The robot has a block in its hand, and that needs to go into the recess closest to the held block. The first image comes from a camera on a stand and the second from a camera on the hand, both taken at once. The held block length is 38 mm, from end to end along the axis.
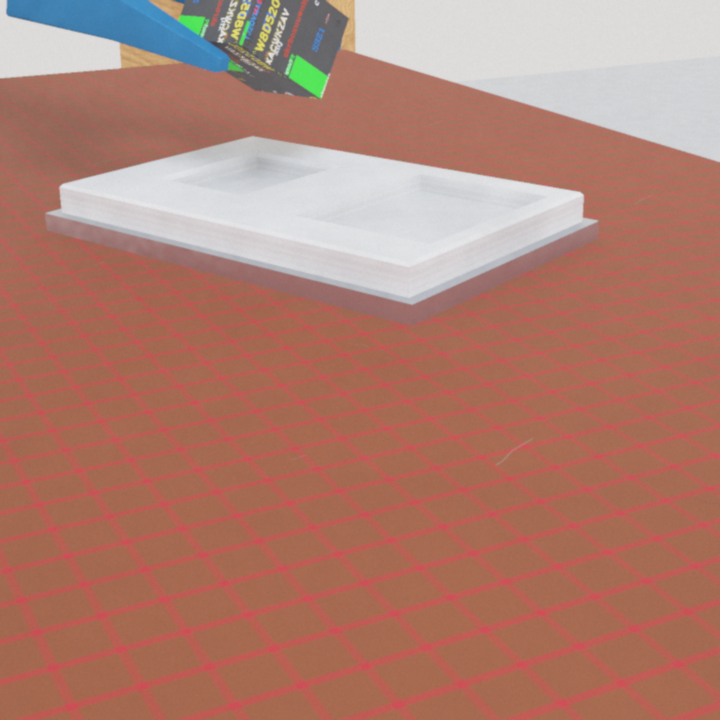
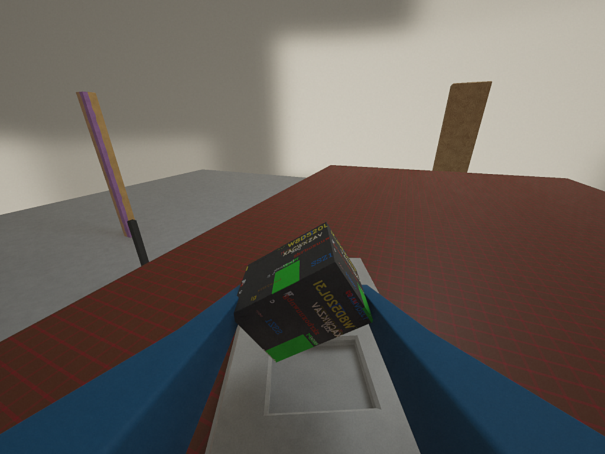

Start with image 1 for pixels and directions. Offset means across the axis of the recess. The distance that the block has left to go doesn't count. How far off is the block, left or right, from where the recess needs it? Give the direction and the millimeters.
1.0 mm right
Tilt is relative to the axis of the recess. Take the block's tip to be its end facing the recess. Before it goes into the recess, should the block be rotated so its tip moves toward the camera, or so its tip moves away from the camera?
It should be rotated so its tip moves away from the camera.
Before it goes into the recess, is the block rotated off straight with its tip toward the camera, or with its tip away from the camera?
It's rotated with its tip toward the camera.
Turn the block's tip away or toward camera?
away
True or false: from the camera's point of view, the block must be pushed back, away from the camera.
True
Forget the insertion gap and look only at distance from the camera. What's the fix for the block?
Move it away from the camera.
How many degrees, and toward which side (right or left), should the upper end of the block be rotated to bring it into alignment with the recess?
21.4° to the left
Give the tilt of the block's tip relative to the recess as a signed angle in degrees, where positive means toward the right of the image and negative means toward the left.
-21.4°
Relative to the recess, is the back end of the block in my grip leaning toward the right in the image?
Yes
